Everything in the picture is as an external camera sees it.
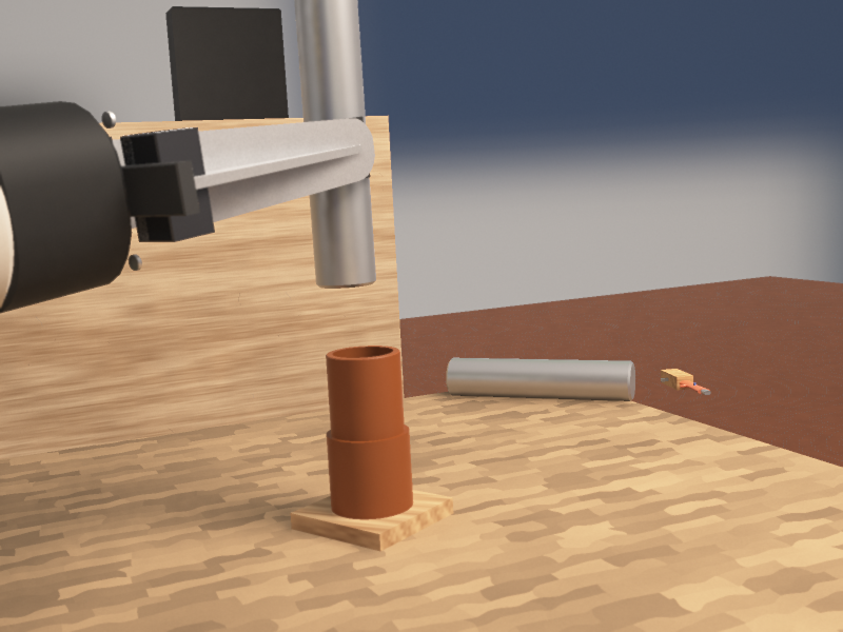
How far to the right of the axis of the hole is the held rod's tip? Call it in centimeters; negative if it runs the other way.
-0.5
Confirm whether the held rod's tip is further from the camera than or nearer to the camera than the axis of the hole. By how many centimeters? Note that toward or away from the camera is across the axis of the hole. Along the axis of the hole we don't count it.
Can't tell exactly from this view: probably between 0.7 cm nearer and 0.4 cm further. I'd look again from closer, or from another side.
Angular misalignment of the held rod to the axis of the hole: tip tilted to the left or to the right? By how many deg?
0.5 degrees right
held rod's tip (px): (346, 285)
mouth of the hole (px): (362, 352)
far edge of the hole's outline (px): (362, 346)
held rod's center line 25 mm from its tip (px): (342, 224)
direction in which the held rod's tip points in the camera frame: [0.06, 0.99, 0.14]
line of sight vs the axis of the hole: 79.8 degrees
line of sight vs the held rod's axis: 84.1 degrees
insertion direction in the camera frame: [0.05, 0.99, 0.14]
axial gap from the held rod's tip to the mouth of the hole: 2.8 cm
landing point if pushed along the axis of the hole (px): (350, 352)
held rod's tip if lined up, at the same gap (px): (358, 284)
